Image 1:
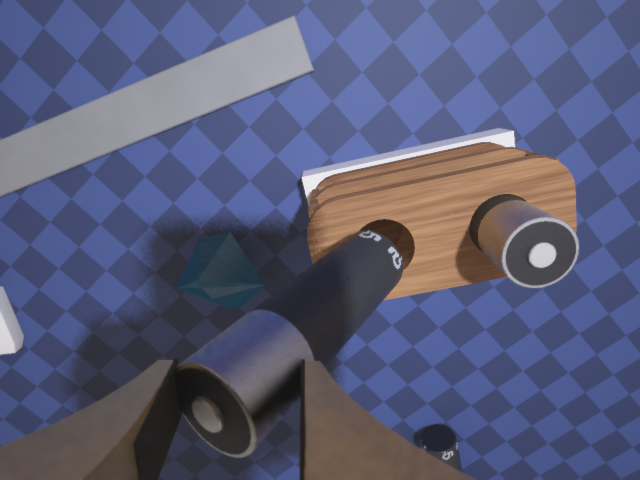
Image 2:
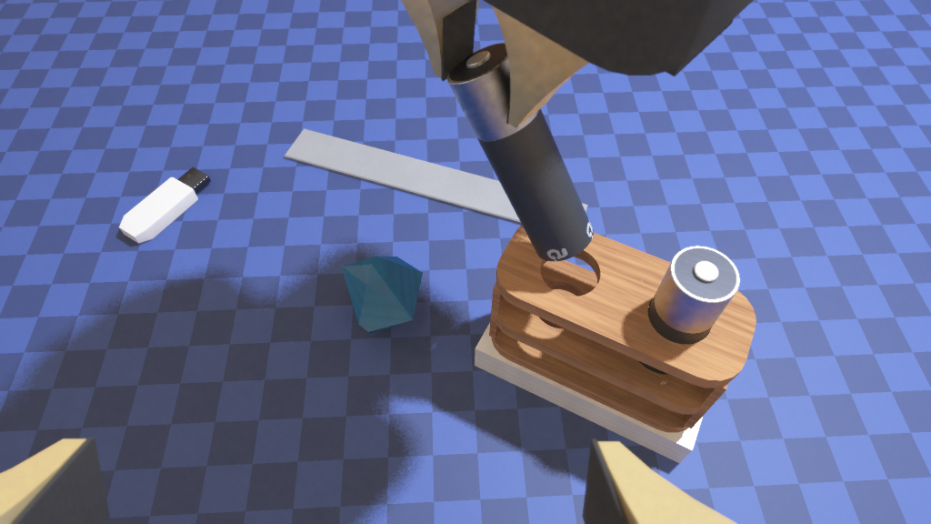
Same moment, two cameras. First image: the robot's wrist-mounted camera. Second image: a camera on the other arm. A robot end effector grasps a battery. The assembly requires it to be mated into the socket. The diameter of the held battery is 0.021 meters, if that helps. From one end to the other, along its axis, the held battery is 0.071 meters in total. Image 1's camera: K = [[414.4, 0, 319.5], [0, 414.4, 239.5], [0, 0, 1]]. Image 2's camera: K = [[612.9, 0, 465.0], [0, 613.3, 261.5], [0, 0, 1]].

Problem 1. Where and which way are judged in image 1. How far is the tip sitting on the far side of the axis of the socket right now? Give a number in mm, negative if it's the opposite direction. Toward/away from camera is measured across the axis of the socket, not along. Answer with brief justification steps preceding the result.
Image 1: tip at [371, 261], socket at [383, 249]
Image 2: tip at [564, 241], socket at [570, 270]
Let g be the gap along the axis, d the offset away from image 1's camera, and s the offset to the right in image 1
s ≈ -4.7 mm
In image 1 it looks 2.4 mm out along the axis: 0.37 g + 0.93 d + 0.04 s = 2.4
In image 2 it looks 9.5 mm out along the axis: 0.58 g - 0.81 d - 0.05 s = 9.5
Solving: g = 12.8 mm, d = -2.3 mm
Answer: -2.3
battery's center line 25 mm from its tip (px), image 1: [332, 298]
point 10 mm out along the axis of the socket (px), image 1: [387, 260]
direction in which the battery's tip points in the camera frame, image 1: [0.52, -0.36, 0.77]
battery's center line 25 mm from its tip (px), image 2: [538, 185]
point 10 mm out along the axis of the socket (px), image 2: [574, 254]
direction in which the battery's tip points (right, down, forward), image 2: [0.44, 0.71, 0.56]
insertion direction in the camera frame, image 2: [-0.01, 0.57, 0.82]
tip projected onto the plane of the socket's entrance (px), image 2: [559, 262]
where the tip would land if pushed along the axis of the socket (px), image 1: [368, 247]
